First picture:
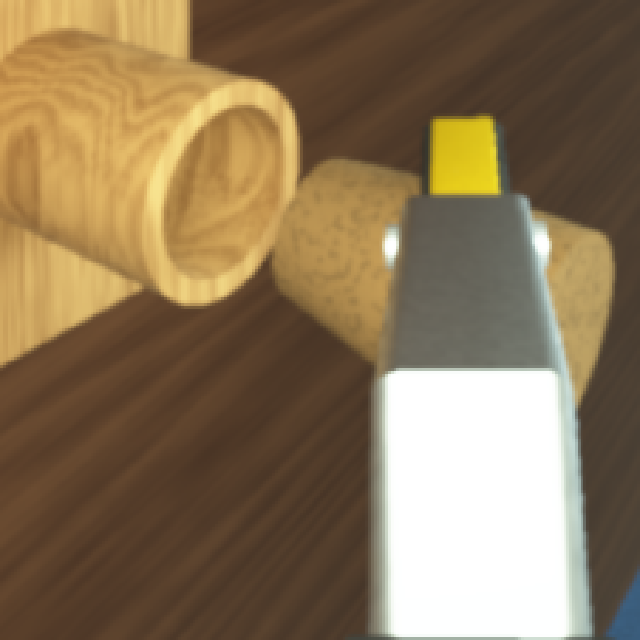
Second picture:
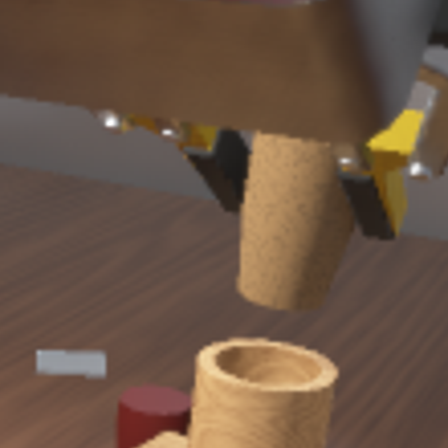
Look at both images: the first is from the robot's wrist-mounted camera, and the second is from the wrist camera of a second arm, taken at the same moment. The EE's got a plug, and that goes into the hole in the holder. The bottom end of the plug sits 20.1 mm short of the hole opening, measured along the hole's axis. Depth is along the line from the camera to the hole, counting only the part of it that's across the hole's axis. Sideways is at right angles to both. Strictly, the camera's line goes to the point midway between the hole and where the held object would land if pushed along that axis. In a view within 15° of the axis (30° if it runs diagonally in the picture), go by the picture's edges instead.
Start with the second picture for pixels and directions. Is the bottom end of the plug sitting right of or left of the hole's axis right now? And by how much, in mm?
right, 1 mm
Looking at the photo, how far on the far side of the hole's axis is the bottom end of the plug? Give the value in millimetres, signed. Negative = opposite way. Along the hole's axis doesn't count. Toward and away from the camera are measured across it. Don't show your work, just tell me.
0
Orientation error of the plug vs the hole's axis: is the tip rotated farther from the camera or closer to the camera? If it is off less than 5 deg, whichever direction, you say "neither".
neither
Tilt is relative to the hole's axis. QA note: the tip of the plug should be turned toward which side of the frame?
Right
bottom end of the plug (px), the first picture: [319, 227]
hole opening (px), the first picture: [227, 190]
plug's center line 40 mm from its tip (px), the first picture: [537, 330]
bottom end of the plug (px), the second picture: [280, 295]
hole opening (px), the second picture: [267, 364]
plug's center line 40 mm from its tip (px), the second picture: [315, 145]
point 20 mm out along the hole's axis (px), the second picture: [277, 295]
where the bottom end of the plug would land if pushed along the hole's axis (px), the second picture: [270, 364]
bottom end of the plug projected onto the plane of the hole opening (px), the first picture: [229, 193]
